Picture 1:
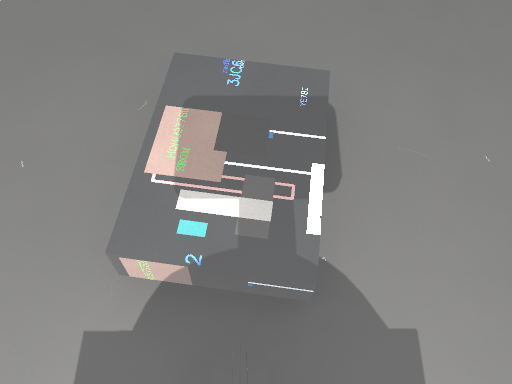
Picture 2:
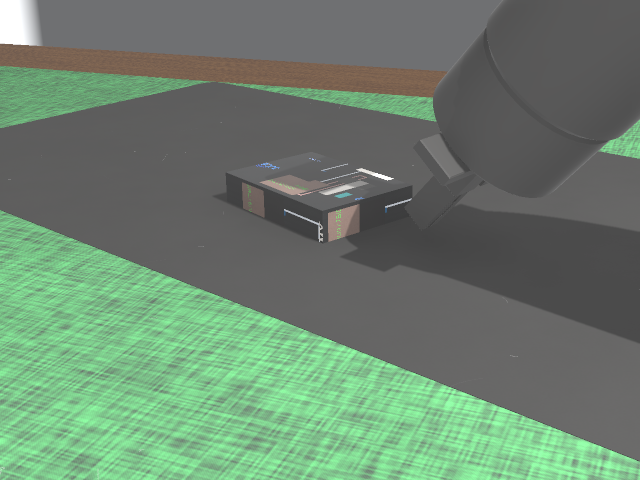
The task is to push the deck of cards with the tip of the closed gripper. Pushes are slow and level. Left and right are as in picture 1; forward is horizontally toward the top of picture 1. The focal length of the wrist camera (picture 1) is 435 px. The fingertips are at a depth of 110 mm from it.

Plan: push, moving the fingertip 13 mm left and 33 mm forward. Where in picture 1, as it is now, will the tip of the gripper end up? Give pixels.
(197, 245)

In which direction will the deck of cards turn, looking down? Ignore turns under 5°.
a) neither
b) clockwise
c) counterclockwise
b
